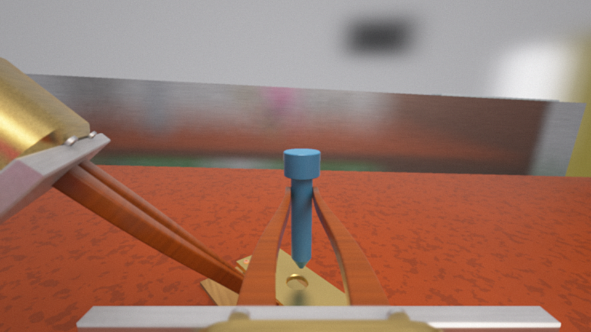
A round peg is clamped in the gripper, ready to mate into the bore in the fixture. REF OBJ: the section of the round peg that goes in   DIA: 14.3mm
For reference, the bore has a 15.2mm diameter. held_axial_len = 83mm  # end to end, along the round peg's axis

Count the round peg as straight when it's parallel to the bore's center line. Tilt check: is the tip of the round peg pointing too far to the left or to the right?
right
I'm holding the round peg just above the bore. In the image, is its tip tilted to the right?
Yes
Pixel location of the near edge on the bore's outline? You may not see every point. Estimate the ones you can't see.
[296, 289]
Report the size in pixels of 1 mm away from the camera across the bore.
0.9
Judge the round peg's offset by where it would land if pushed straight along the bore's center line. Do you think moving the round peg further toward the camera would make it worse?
No
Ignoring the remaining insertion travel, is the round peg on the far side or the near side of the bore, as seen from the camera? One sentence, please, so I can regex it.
It is on the far side.
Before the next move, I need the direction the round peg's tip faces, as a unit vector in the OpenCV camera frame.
[0.00, 0.98, 0.21]
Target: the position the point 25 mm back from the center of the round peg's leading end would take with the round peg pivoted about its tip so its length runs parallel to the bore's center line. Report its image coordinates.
[303, 235]
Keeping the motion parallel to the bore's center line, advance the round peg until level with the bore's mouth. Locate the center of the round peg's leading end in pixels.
[300, 278]
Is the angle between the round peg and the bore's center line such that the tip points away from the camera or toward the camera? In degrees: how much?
1.0° toward
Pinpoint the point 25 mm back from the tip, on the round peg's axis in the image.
[301, 234]
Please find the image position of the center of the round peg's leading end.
[301, 267]
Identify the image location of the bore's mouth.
[297, 281]
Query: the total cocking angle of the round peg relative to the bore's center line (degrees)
2.9
